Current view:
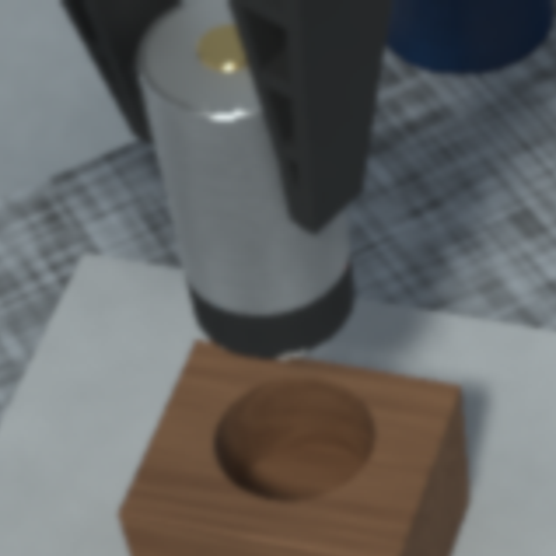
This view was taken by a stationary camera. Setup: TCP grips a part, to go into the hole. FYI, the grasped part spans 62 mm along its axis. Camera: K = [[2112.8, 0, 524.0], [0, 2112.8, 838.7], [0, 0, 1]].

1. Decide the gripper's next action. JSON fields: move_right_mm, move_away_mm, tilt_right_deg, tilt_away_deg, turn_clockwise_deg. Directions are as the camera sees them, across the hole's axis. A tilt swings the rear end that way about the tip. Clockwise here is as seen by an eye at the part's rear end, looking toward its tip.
{"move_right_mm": -1.1, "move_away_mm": 0.3, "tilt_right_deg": 0, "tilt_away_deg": 0, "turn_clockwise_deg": 0}
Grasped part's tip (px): [274, 300]
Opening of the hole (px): [294, 438]
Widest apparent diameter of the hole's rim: 163 px
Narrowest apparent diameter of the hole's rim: 123 px
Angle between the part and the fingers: 2°
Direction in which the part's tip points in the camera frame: [0.03, 0.50, 0.86]
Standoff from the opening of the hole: 0.0416 m
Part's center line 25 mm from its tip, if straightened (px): [257, 205]
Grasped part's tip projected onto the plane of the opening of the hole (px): [299, 438]
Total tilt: 0°
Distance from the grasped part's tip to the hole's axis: 0.0011 m
